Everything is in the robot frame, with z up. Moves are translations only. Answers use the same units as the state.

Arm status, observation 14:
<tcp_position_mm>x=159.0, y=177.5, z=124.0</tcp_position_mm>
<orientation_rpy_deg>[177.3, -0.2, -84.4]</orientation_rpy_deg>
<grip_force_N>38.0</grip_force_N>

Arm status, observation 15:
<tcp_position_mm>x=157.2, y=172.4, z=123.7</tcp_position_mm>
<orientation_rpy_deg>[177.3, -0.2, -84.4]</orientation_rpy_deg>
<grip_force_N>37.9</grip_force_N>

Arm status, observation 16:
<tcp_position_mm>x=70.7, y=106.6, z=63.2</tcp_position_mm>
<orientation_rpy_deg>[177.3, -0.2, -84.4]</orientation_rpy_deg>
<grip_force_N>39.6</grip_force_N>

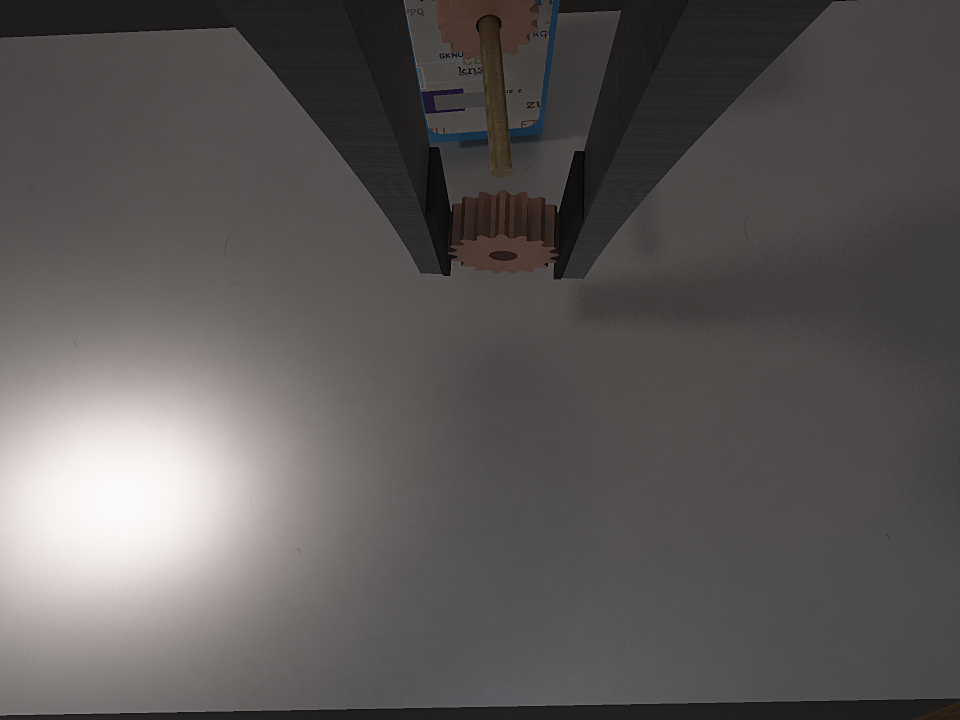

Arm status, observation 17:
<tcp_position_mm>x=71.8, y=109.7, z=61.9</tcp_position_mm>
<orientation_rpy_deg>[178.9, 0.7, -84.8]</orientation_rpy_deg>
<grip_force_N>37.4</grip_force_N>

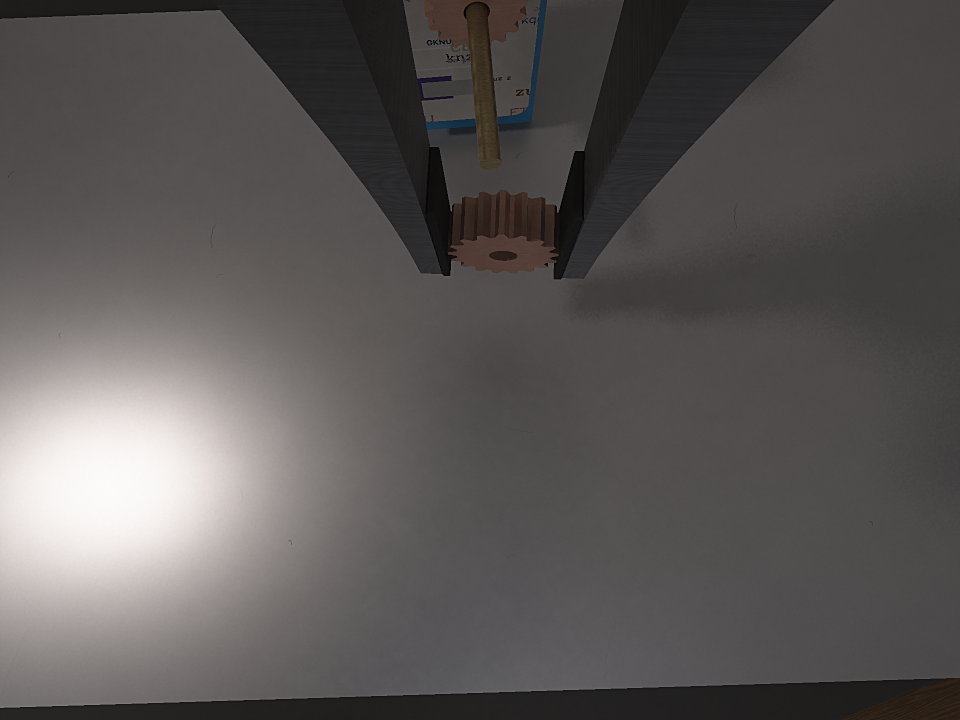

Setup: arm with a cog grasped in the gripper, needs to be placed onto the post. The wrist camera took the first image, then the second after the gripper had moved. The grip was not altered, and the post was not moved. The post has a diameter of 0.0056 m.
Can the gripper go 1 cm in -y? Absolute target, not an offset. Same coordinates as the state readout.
x=71.8, y=99.7, z=61.9
